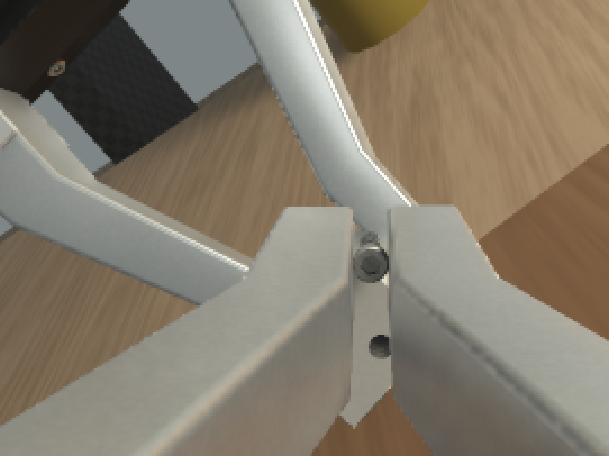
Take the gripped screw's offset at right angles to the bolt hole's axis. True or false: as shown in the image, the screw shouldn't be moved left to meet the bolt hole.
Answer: True
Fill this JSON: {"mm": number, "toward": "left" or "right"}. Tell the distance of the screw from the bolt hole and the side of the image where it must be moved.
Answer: {"mm": 1.6, "toward": "right"}
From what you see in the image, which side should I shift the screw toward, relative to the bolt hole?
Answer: The right
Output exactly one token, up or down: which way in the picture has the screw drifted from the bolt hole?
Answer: up
